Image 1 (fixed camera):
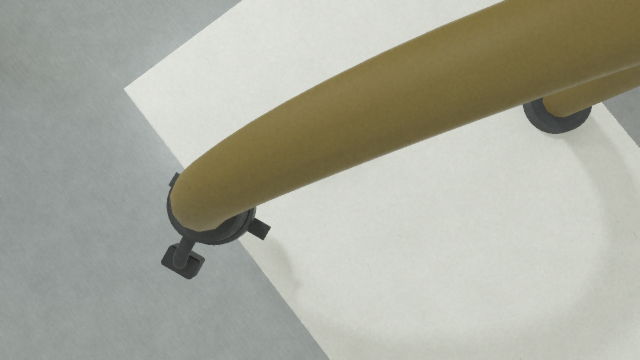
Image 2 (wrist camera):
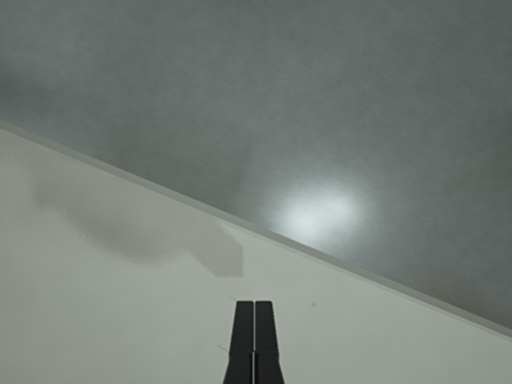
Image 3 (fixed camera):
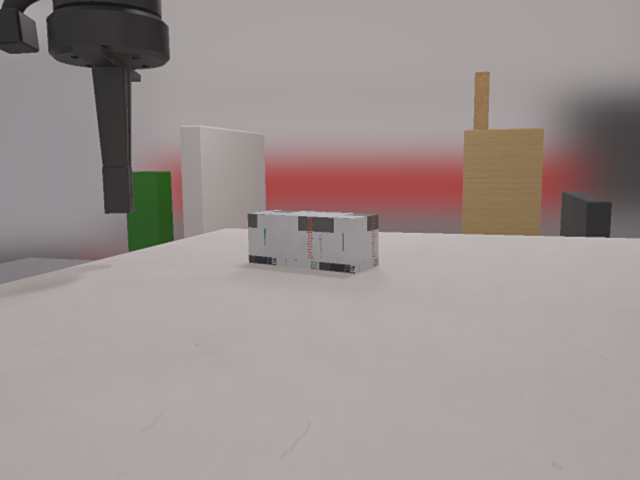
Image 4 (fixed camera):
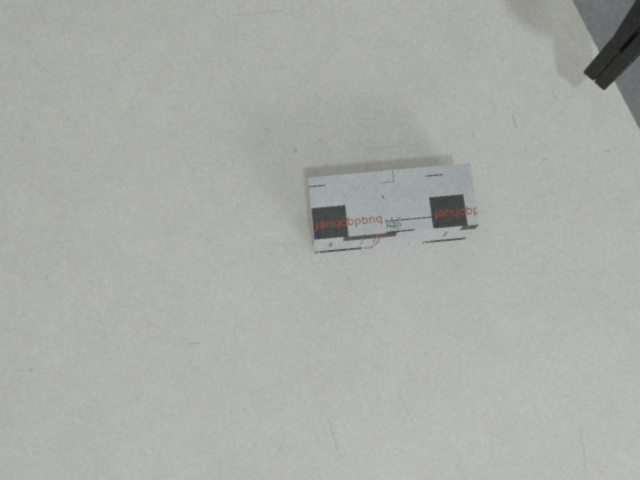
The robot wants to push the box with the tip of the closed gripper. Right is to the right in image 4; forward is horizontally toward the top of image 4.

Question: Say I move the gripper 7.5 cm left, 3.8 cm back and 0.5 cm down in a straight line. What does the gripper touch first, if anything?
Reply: Nothing
